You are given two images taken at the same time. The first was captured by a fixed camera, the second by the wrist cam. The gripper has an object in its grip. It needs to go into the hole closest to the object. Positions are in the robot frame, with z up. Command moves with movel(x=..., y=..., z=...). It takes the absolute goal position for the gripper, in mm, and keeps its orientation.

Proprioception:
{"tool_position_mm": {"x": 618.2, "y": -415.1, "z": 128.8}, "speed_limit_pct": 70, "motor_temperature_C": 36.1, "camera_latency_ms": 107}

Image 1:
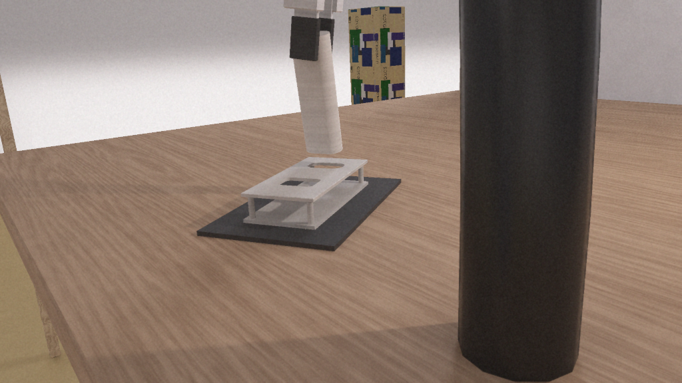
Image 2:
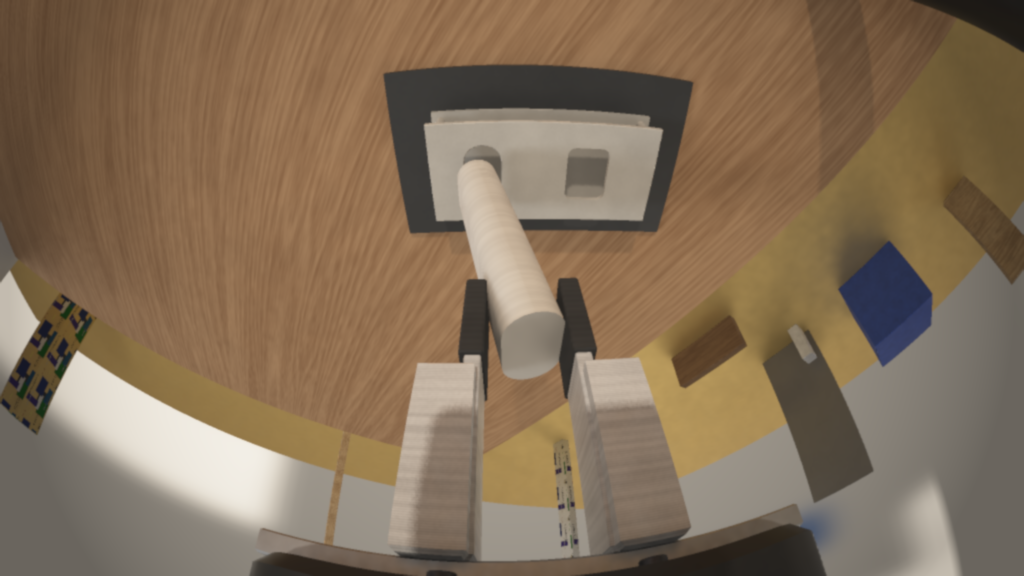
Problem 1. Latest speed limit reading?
70%
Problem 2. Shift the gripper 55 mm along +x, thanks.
movel(x=673.2, y=-415.1, z=128.8)
